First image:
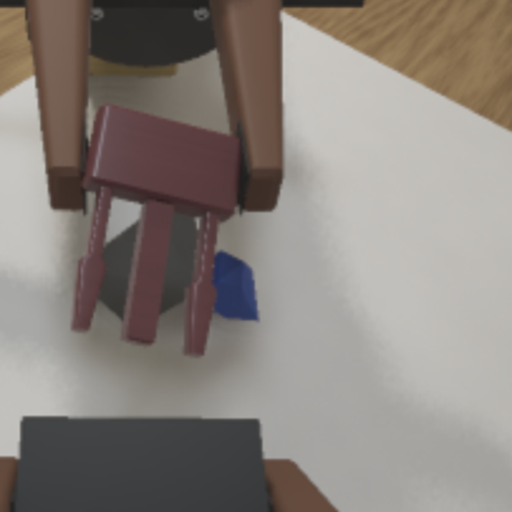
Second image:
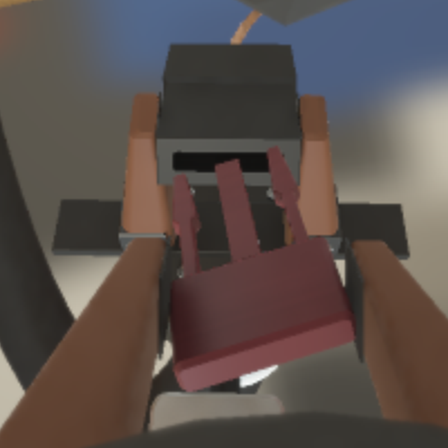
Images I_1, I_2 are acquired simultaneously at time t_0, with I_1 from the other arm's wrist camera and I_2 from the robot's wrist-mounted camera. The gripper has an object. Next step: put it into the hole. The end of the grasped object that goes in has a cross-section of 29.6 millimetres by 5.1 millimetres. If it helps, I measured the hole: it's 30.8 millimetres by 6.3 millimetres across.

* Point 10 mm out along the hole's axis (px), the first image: [138, 366]
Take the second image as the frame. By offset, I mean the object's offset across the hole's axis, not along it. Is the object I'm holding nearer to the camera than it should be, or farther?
It's nearer than it should be.
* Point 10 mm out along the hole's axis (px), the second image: [227, 185]
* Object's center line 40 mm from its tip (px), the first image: [164, 159]
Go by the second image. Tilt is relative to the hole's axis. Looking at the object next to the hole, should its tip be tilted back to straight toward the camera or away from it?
Its tip should be tilted back away from the camera.
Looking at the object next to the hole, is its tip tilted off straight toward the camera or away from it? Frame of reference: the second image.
Its tip is tilted off toward the camera.
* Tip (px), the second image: [228, 168]
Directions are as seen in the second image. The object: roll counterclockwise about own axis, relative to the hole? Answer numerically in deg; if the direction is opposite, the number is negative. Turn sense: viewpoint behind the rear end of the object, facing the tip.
14
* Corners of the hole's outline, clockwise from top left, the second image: [172, 151], [284, 152], [284, 172], [172, 171]
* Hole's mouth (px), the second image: [228, 162]
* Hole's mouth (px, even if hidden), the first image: [138, 424]
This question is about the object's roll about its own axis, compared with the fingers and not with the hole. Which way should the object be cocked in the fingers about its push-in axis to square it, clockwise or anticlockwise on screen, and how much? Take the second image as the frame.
clockwise, 13°
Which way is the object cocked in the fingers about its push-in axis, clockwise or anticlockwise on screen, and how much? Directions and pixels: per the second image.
anticlockwise, 13°
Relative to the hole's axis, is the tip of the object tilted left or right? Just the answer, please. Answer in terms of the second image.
Left
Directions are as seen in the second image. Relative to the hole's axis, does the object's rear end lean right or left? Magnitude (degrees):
Right, 9°
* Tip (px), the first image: [137, 343]
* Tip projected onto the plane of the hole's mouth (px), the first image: [138, 433]
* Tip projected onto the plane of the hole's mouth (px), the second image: [229, 131]
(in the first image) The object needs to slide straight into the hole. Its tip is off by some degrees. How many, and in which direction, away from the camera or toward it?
6 degrees, away from the camera.
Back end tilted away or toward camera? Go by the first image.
toward
